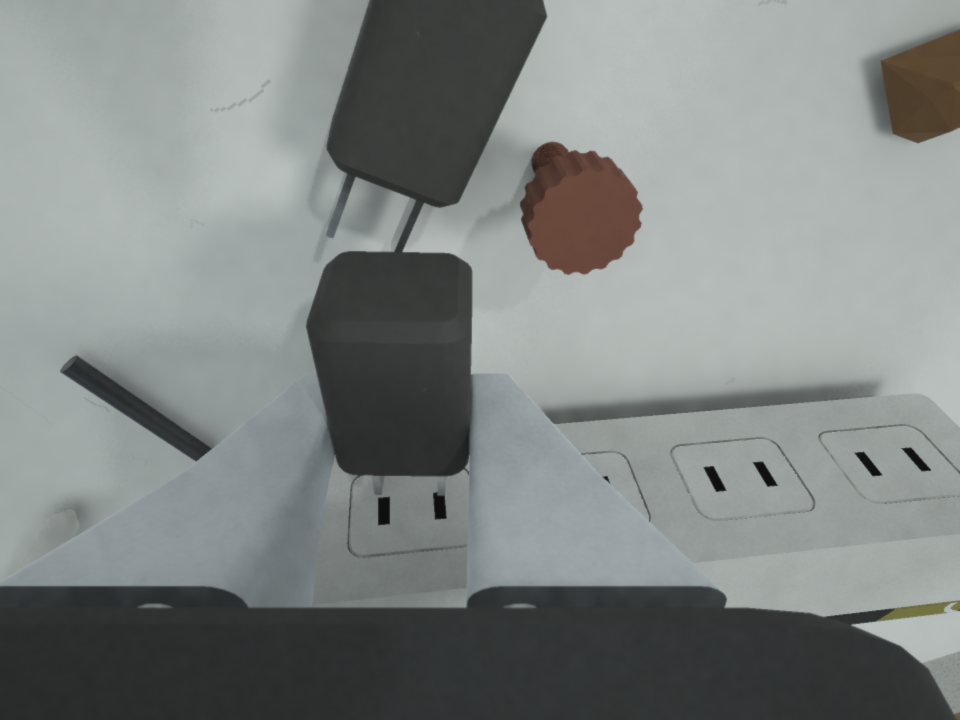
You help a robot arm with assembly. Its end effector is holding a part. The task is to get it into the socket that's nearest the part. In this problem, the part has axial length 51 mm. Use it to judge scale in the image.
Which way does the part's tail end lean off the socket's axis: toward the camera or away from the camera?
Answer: Toward

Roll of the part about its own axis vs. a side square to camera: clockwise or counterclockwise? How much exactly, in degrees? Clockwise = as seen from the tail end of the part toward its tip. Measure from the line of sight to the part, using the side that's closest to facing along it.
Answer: Clockwise, 9 deg

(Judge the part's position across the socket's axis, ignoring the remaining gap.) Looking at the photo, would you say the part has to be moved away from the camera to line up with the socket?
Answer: Yes

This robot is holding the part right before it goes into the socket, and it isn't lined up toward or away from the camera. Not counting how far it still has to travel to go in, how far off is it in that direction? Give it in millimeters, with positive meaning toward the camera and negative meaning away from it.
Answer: +4.9 mm

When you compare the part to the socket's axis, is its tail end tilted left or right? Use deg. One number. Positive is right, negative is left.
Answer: 1

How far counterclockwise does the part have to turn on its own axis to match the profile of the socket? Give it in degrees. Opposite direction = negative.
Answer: 7

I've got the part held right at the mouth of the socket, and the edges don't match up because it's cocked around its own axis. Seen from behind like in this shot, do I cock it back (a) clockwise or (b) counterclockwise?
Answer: b
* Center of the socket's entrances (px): (412, 508)
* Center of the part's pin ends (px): (411, 483)
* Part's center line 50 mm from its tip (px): (393, 287)
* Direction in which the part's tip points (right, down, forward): [-0.02, 0.73, 0.68]
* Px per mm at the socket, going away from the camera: 3.6
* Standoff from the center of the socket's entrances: 15.2 mm
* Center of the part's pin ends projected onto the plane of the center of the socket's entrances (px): (416, 526)
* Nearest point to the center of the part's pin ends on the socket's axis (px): (407, 464)
